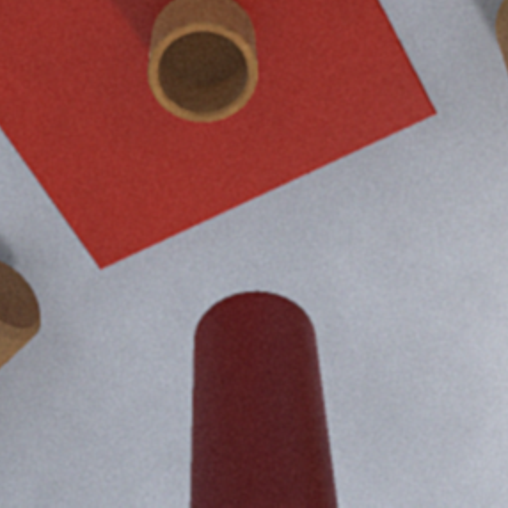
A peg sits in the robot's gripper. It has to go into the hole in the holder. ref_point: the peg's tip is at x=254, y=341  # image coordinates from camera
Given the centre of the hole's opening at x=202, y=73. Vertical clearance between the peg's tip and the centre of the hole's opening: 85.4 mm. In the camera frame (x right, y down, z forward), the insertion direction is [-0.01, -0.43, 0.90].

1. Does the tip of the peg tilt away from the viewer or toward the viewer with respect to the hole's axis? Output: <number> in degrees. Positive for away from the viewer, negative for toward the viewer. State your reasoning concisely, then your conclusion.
If it were straight, the peg would be seen about 38° from end-on
It's seen about 38° from end-on
Its tail end leans 38 - 38 = 0°
Final answer: 0

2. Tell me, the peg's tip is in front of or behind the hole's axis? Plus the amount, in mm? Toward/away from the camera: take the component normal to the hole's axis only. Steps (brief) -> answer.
Tip at x=254, y=341, hole at x=202, y=73
Gap along the axis ≈ 85.4 mm
Pushed straight in, it lands at x=241, y=86
Its miss has a component of 12.9 px away from the viewer
Scale that way ≈ 4.25 px/mm
Offset = 12.9 / 4.25 = 3.0 mm
Final answer: behind, 3.0 mm

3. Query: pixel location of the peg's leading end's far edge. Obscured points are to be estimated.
x=255, y=389

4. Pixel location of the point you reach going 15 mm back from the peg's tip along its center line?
x=258, y=412

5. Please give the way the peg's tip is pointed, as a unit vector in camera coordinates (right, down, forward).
[-0.01, -0.43, 0.90]
